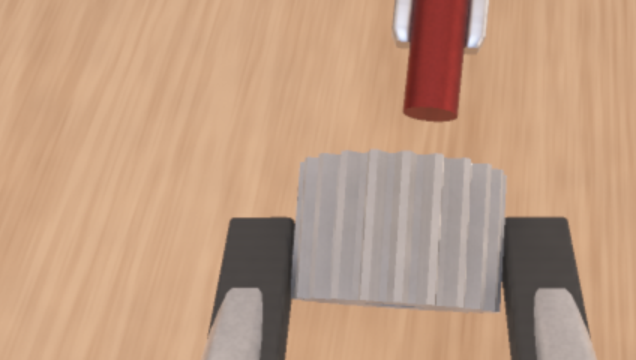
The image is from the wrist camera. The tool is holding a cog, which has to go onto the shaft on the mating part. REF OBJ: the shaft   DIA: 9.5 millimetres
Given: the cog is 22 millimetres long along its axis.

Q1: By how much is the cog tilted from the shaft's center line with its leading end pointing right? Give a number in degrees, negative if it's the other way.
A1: -2
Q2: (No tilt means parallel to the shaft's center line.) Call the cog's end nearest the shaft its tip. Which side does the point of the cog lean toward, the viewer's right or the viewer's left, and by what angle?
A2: The viewer's left, 2°
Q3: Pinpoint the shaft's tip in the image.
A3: (430, 114)
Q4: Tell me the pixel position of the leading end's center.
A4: (402, 172)
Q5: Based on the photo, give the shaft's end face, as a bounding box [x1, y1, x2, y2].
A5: [402, 106, 457, 121]
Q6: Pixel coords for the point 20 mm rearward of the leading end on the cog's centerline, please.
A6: (395, 292)
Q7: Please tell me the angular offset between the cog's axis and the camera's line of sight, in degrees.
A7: 79°
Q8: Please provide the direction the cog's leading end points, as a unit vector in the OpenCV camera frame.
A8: [0.07, -0.99, 0.12]
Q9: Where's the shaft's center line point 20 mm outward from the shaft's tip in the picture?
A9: (418, 230)
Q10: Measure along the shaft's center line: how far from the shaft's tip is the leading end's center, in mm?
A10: 10.8 mm
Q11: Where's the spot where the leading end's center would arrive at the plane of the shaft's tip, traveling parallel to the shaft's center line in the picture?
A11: (409, 109)
